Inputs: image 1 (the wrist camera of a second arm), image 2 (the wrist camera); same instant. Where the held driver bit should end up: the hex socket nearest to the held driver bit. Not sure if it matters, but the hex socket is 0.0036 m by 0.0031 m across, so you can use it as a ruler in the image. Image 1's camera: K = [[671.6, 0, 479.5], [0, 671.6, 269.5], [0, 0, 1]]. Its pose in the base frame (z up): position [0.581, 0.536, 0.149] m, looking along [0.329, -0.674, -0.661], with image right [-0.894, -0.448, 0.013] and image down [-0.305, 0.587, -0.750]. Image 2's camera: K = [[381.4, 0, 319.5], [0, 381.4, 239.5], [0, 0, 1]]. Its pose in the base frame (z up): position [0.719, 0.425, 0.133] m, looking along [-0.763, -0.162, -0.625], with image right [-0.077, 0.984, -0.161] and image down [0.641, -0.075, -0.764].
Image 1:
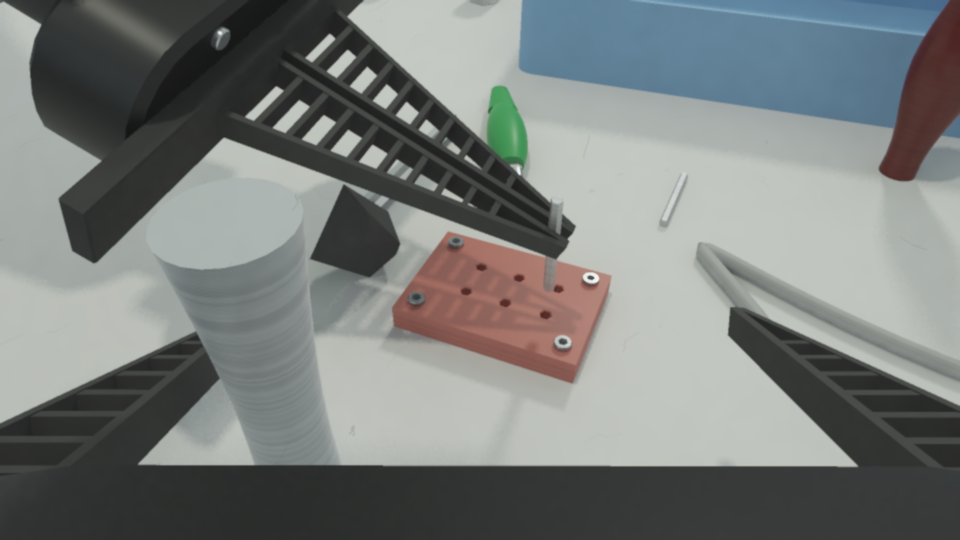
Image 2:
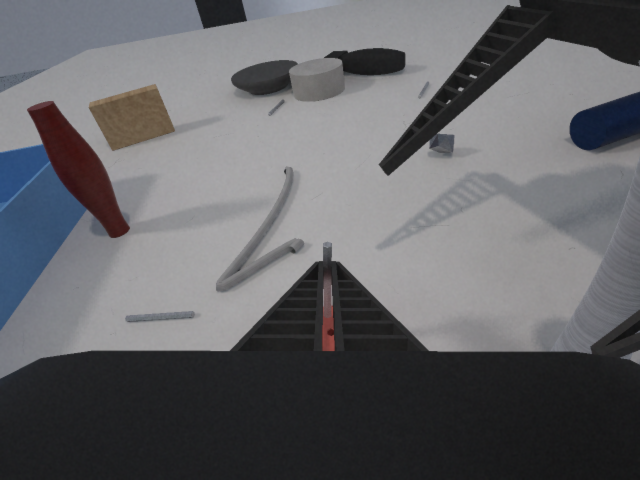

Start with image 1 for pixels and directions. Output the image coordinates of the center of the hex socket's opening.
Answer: (545, 314)
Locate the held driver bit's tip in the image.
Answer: (548, 288)
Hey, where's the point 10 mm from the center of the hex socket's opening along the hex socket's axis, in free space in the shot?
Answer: (548, 289)
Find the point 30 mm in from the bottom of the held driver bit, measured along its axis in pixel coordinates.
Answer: (555, 214)
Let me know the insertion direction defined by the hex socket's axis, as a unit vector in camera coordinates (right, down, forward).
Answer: [-0.01, 0.75, 0.66]
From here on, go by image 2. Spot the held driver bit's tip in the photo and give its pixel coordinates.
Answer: (327, 315)
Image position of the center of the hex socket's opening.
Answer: (331, 331)
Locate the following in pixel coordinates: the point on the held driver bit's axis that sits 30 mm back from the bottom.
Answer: (327, 255)
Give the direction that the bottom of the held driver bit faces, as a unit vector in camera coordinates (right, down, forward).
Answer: [0.01, 0.79, 0.61]
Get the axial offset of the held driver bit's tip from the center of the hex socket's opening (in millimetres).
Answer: 10.4 mm
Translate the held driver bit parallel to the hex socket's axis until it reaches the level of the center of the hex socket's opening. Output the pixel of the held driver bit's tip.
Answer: (331, 331)
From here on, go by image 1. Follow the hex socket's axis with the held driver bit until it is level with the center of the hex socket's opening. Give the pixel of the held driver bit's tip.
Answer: (545, 314)
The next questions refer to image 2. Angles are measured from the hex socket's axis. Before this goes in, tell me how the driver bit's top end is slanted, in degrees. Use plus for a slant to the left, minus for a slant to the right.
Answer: -8.7°
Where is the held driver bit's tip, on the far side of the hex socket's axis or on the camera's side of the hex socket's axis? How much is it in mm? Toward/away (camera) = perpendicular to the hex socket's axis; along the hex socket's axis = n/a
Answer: 0.0 mm
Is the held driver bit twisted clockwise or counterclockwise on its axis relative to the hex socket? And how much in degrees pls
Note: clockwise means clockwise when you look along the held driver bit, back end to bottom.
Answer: Unclear from this view: probably between 18.0 degrees clockwise and 11.0 degrees counterclockwise. I'd look again from closer, or from another side.
